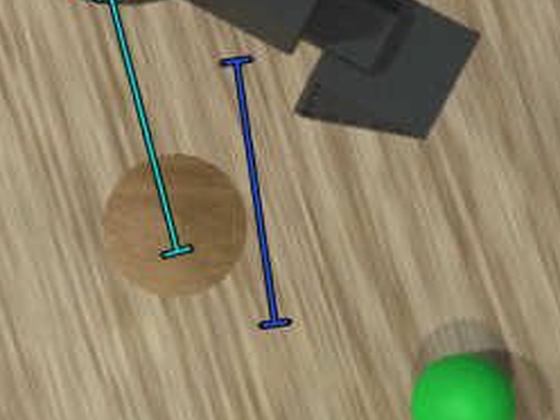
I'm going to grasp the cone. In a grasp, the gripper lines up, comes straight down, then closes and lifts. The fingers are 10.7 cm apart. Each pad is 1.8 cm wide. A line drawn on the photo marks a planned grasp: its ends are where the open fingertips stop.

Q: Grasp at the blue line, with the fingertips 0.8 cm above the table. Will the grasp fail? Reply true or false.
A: true
